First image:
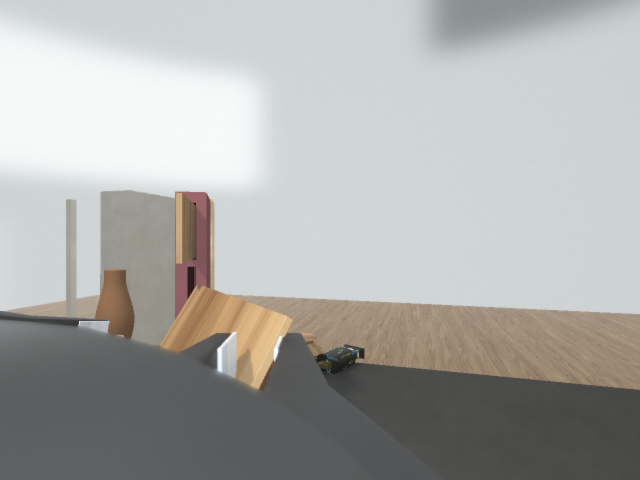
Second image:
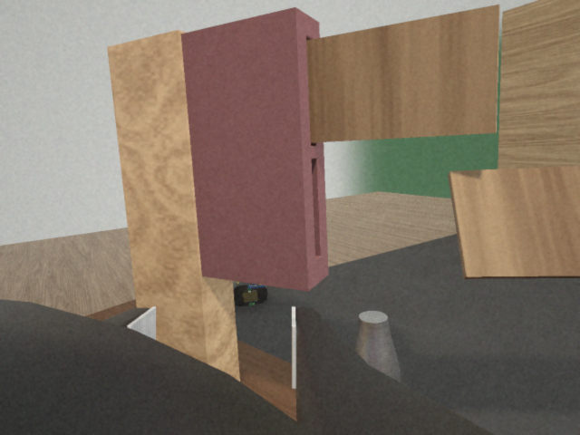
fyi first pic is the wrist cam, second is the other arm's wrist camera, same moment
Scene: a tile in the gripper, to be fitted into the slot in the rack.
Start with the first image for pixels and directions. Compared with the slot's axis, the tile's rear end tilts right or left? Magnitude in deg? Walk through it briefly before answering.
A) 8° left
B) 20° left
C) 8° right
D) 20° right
Leading end at (181, 314)
50 mm back along its center line: (210, 335)
If it were straight, that would be at (164, 341)
The difference has a component of 46.0 px right
At about 2.65 px/mm, that's 46.0 / 2.65 = 17.4 mm
Its rear end leans asin(17.4 / 50) = 20° that way, so its leading end points left
=> D
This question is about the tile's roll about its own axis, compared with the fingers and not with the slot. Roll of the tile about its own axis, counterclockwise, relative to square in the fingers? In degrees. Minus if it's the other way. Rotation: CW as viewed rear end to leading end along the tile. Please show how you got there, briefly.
Across its leading end, its midline runs from (162, 346) to (199, 284)
Square in the fingers, that would run from (181, 348) to (181, 281)
So it's rolled about 32° clockwise
=> -32
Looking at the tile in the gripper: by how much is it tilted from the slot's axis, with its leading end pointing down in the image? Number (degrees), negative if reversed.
0
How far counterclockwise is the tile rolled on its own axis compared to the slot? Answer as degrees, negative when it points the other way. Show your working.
Across its leading end, its midline runs from (162, 346) to (199, 284)
Matched to the slot, that would run from (181, 348) to (181, 281)
So it's rolled about 32° clockwise
=> -32
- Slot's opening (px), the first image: (191, 295)
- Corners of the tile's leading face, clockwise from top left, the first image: (197, 283), (202, 286), (165, 347), (159, 345)
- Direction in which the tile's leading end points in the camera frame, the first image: [-0.57, 0.00, 0.82]
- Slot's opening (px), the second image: (316, 209)
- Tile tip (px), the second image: (456, 222)
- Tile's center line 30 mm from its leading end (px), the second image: (557, 220)
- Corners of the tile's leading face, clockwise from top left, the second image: (449, 171), (466, 276), (463, 278), (447, 175)
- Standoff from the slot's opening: 48.8 mm
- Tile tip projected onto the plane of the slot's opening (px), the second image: (316, 216)
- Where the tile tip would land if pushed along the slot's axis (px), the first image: (191, 299)
